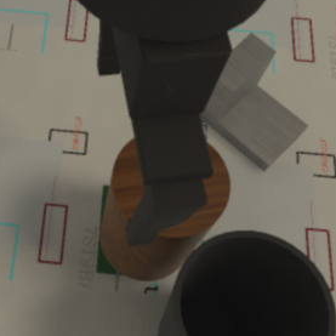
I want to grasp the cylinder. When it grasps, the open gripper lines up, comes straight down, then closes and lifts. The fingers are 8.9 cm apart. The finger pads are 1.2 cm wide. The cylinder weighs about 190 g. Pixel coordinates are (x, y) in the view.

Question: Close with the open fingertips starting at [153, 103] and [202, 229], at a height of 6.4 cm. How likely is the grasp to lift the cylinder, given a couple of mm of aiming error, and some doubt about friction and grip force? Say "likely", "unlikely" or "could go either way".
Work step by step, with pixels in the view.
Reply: Way in: a finger hits the cylinder at [226, 206].
Answer: unlikely
